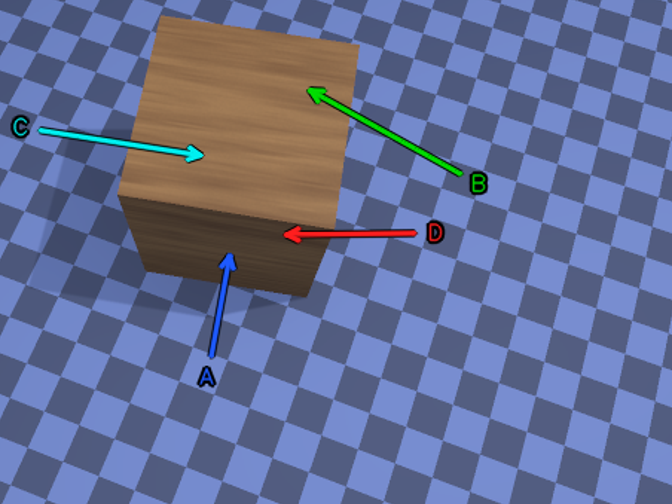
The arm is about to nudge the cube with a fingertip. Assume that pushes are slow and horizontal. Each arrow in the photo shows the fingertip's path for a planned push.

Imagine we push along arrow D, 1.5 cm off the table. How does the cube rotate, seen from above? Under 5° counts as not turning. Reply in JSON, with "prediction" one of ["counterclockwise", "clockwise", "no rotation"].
{"prediction": "clockwise"}
